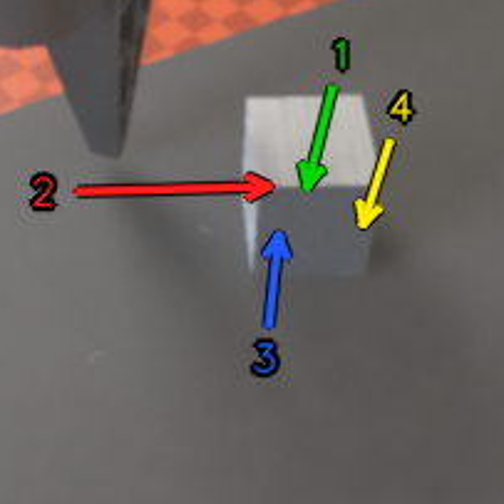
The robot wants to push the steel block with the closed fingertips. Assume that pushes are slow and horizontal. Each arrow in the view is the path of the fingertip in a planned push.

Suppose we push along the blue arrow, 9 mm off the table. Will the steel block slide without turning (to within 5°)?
No
